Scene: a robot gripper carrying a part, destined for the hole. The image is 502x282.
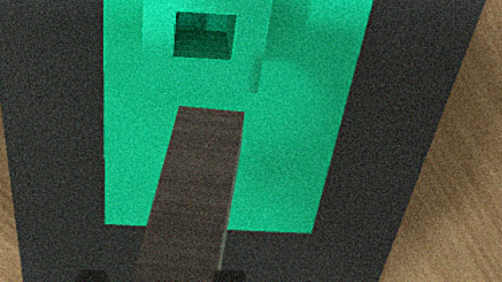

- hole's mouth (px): (204, 37)
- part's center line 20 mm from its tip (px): (192, 209)
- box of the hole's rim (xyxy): [173, 12, 237, 60]
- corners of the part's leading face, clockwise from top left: (179, 104), (244, 110), (240, 150), (178, 144)
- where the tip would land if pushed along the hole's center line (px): (202, 53)

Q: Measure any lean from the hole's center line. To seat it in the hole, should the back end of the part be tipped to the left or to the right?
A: right

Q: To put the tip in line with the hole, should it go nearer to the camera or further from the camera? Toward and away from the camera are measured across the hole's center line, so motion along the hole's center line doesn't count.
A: nearer

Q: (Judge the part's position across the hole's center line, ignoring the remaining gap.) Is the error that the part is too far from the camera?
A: Yes

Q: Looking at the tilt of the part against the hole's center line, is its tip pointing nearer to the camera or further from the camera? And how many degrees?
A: nearer, 6°

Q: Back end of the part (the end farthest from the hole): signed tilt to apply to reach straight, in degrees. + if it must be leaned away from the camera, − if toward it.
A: -6°

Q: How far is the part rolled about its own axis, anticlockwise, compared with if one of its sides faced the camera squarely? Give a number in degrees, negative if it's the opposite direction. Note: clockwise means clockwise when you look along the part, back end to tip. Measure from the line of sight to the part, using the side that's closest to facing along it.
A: 8

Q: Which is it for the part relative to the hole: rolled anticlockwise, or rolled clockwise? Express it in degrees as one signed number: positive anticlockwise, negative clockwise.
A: 3
